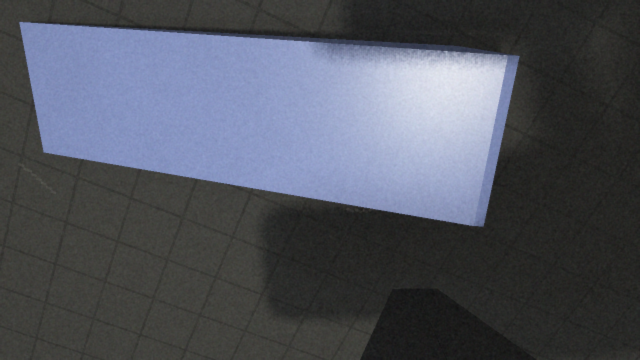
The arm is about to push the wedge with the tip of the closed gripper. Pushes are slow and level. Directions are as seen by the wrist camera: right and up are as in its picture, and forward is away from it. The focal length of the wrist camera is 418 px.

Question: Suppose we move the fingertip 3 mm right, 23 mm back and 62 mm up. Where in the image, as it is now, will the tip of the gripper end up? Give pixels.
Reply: (451, 39)

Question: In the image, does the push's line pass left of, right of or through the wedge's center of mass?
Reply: Right of it

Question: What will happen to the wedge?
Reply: It slides, and turns counterclockwise by about 35° (seen from above).
